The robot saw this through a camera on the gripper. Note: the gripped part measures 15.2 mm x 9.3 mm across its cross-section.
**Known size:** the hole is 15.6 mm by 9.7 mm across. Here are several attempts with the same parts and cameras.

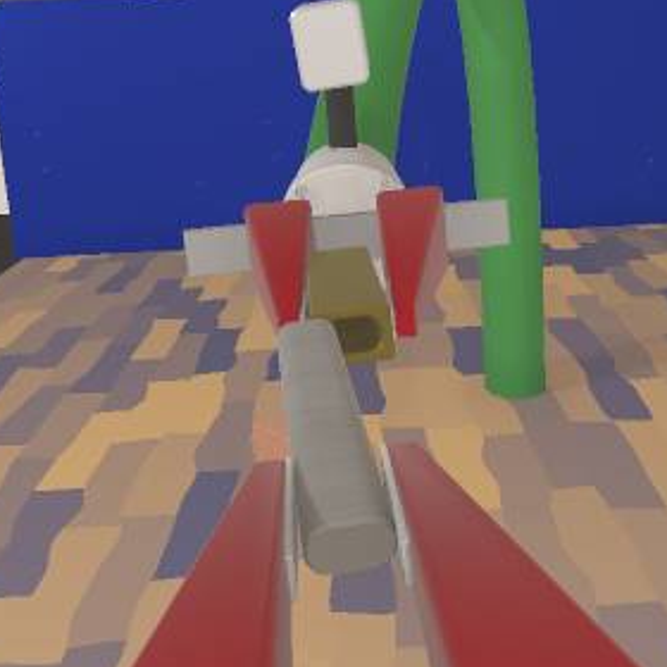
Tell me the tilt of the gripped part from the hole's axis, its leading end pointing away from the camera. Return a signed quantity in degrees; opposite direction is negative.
-3.4
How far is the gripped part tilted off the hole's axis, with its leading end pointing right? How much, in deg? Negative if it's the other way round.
-3.2
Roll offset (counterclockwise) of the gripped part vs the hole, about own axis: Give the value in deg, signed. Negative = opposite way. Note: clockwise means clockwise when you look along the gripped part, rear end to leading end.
0.0
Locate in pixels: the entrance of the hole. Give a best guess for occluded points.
(353, 336)

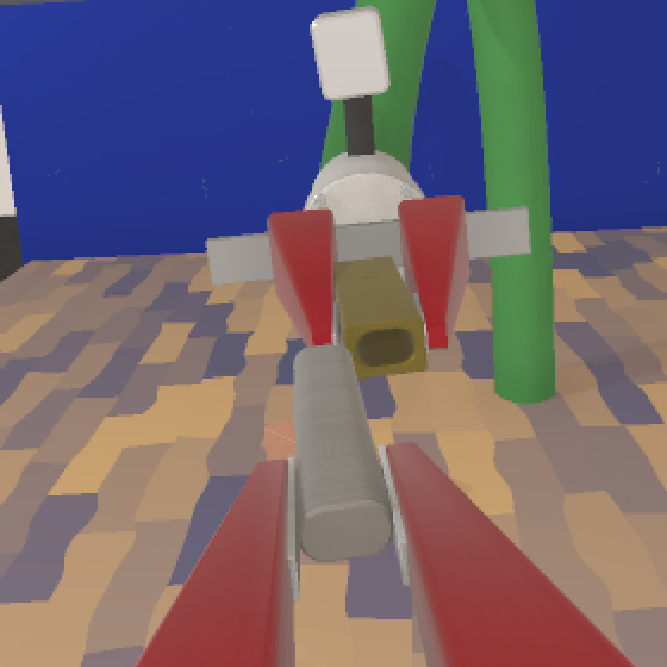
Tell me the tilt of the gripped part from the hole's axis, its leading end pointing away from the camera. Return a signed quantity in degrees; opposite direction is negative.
3.2
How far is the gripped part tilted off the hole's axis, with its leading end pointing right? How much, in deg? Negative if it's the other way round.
-0.9
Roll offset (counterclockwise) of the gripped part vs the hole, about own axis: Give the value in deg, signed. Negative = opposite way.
0.0
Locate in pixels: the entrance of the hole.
(386, 348)

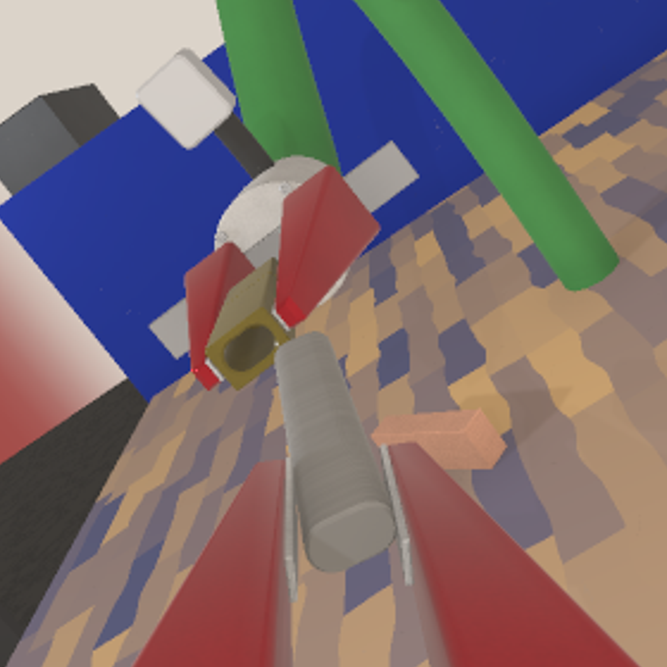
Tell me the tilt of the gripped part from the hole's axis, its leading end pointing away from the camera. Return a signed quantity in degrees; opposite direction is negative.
-0.1
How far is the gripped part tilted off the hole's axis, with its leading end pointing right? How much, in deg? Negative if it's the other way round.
-5.7
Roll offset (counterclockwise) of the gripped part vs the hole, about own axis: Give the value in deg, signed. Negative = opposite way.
-15.5
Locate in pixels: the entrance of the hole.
(249, 349)

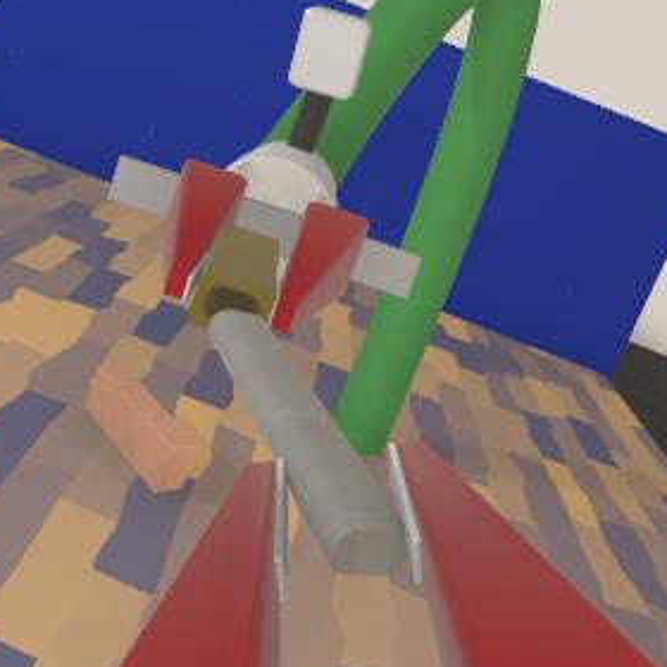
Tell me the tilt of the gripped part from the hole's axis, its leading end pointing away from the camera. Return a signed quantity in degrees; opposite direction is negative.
-2.5
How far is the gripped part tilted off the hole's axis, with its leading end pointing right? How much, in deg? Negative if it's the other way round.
-18.3
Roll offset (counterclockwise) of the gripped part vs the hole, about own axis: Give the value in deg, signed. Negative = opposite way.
-0.5
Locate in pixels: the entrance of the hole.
(231, 308)

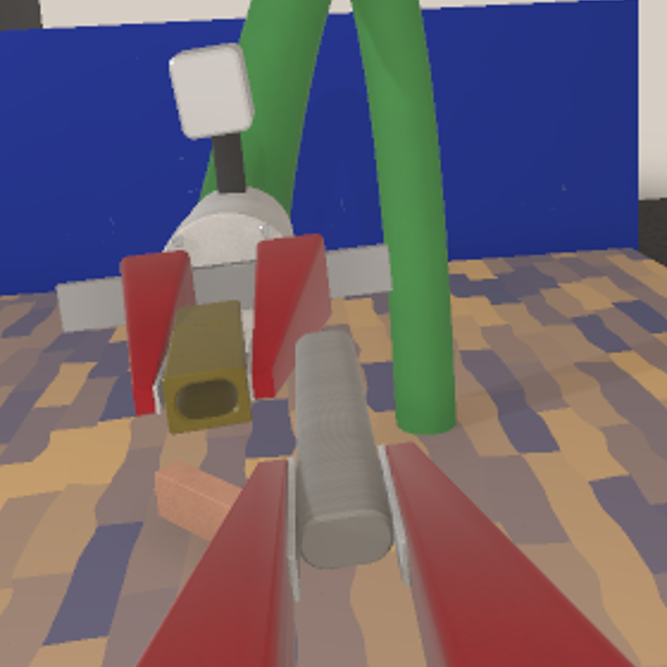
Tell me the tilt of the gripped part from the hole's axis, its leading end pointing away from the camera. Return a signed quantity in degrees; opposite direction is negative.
-1.3
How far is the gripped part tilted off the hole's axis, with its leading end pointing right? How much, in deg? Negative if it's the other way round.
4.9
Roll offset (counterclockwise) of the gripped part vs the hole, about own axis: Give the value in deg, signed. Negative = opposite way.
0.0
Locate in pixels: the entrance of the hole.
(207, 400)

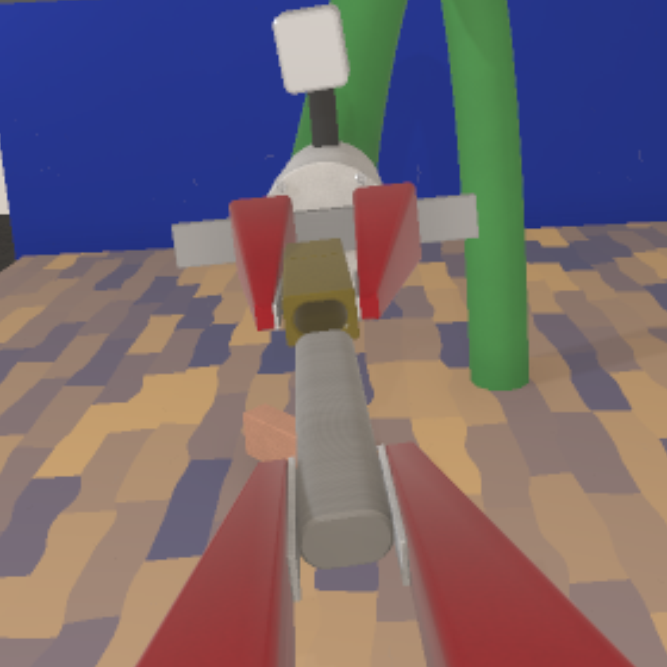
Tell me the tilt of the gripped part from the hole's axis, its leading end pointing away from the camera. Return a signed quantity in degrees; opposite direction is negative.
0.0
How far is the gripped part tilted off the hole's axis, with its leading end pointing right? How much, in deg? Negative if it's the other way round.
0.0
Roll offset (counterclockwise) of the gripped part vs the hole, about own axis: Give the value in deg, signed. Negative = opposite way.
0.0
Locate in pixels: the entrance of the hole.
(321, 318)

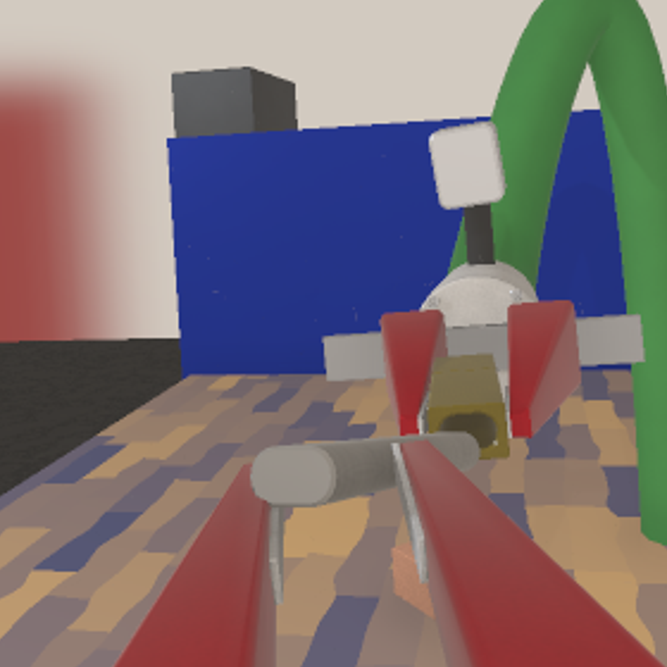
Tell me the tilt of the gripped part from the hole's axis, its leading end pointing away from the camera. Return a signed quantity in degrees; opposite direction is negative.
14.4
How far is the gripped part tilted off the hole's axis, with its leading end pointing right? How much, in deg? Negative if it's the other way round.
16.0
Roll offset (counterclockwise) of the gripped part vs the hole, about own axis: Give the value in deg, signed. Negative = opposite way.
0.0
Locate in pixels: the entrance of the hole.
(468, 432)

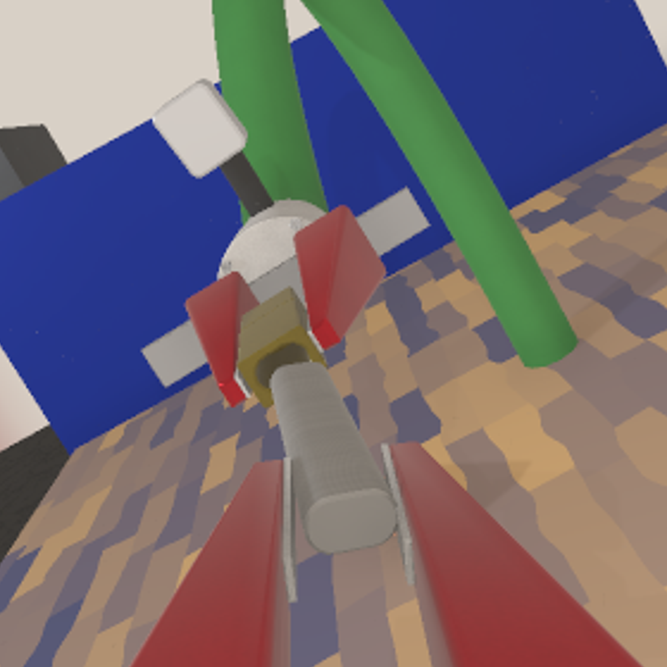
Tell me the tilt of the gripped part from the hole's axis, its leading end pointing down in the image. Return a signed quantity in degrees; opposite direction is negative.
0.9
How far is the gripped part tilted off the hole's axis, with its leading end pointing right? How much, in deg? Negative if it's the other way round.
-2.3
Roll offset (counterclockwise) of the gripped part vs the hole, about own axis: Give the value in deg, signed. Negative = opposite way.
-25.0
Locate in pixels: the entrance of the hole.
(282, 367)
